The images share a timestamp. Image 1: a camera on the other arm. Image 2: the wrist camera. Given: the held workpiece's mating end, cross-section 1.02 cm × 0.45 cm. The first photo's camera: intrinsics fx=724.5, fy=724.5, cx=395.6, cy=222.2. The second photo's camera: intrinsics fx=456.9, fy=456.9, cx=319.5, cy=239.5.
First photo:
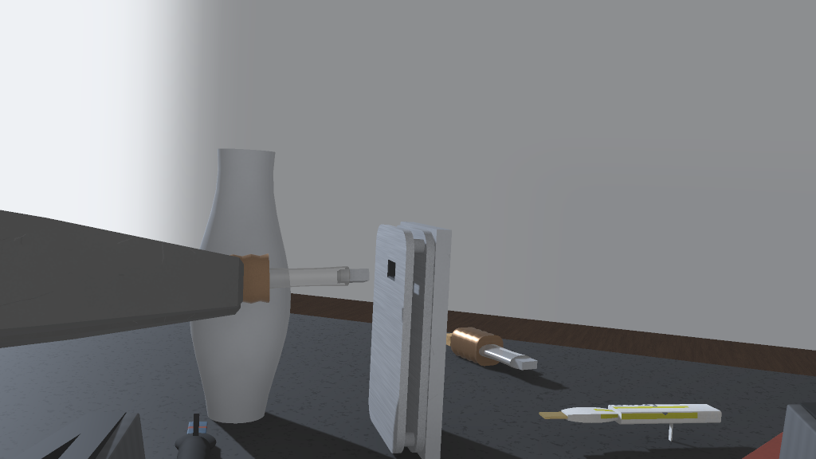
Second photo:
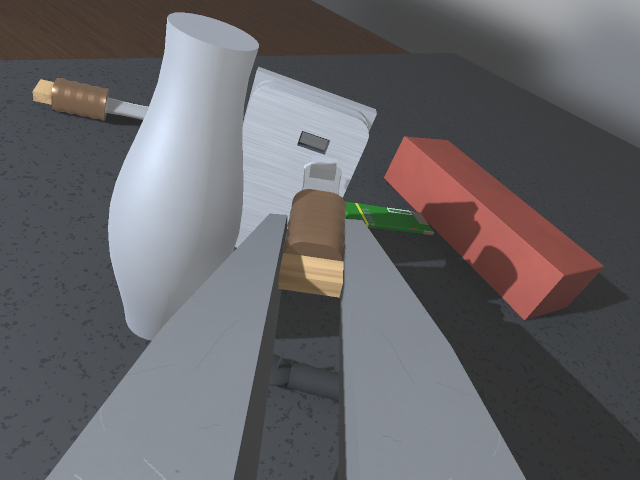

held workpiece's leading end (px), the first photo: (366, 275)
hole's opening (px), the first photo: (391, 270)
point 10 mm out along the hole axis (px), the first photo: (366, 269)
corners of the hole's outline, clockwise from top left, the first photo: (388, 261), (395, 264), (394, 279), (387, 275)
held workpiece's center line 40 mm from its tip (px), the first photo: (258, 278)
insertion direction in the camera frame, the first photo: [0.97, 0.04, 0.24]
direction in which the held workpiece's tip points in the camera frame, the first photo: [0.98, -0.01, 0.22]
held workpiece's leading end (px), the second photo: (324, 161)
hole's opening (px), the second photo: (313, 142)
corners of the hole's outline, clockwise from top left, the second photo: (302, 132), (328, 141), (324, 153), (298, 144)
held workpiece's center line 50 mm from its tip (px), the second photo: (315, 235)
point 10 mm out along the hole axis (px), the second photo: (312, 153)
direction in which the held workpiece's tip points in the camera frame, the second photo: [0.06, -0.62, 0.78]
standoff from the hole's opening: 11 mm
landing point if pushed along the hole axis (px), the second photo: (324, 150)
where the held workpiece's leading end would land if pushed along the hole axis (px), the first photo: (394, 276)

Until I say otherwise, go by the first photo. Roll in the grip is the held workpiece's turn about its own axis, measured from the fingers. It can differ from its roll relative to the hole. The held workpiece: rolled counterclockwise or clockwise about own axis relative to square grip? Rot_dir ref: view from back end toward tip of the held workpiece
clockwise

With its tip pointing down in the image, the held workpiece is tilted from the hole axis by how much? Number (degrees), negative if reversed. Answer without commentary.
-3

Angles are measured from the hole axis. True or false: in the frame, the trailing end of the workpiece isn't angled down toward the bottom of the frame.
False

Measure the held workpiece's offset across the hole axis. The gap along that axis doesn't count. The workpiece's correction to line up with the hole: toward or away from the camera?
Away

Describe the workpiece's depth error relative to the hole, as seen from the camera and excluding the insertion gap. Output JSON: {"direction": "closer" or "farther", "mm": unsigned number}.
{"direction": "closer", "mm": 5}

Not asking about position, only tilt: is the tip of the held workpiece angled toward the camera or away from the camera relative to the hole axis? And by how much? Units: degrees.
toward, 1°

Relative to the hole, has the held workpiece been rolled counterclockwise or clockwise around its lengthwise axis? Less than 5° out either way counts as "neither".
counterclockwise

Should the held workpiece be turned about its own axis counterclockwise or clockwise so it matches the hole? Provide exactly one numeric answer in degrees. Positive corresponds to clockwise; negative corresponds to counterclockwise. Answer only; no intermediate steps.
11

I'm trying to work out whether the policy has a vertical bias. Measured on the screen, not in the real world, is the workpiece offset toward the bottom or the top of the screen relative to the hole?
Bottom

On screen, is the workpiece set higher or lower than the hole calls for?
lower

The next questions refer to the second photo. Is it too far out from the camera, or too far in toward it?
Too far out from the camera, 3 mm.

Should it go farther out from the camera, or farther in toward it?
Farther in toward the camera, 3 mm.

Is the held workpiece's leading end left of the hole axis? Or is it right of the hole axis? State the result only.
right

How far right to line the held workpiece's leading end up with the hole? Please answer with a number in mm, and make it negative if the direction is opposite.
-5
